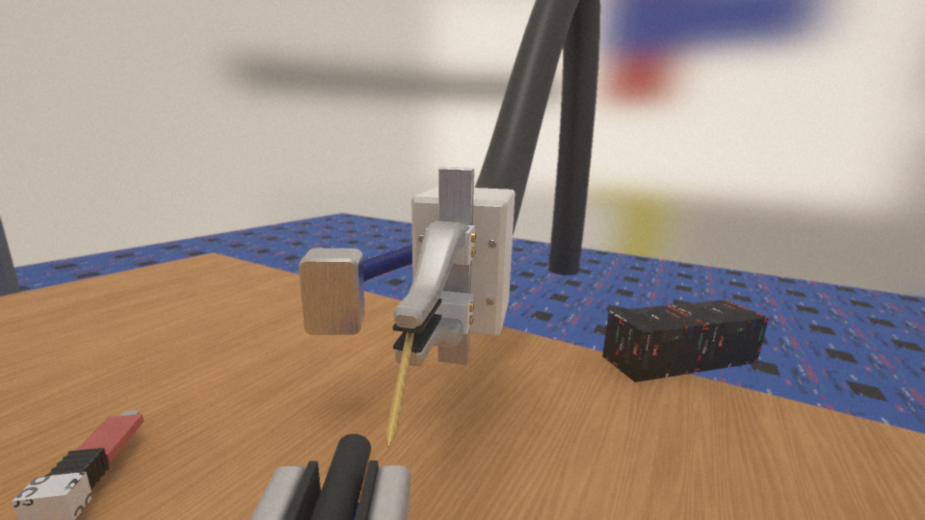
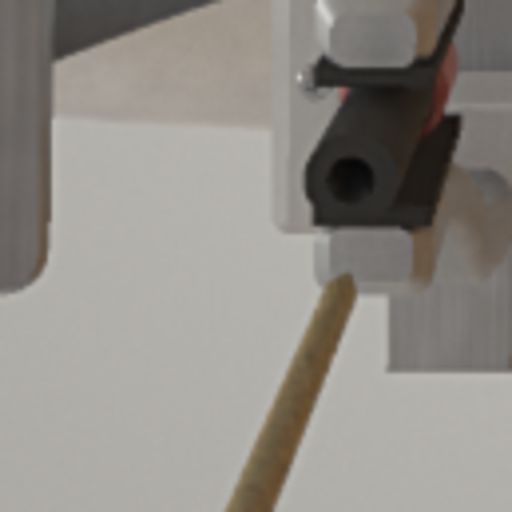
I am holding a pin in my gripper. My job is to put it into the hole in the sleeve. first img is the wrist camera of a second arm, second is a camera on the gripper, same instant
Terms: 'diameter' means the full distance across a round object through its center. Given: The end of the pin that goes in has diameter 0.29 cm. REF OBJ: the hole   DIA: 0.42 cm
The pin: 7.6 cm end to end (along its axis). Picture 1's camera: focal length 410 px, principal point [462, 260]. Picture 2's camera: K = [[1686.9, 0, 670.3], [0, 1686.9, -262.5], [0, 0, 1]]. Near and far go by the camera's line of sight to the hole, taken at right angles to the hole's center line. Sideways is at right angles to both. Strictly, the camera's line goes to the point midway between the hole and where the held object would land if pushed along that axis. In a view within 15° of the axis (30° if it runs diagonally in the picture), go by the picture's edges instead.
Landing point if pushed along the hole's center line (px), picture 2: [348, 273]
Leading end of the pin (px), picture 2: [348, 274]
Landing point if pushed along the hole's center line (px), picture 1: [388, 447]
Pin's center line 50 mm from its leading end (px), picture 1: [407, 346]
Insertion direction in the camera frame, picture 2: [-0.03, -0.06, 1.00]
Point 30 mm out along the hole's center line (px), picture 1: [375, 378]
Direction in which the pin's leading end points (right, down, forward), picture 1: [0.03, 0.29, -0.96]
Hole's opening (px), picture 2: [350, 180]
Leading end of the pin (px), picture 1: [388, 446]
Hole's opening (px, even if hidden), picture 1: [354, 447]

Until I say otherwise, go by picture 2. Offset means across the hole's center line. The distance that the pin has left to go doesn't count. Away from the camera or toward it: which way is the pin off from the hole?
away

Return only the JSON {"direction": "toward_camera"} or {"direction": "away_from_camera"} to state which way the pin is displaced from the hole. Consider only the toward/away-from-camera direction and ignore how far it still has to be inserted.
{"direction": "away_from_camera"}
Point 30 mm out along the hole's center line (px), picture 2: [282, 320]
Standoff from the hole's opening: 0.2 mm
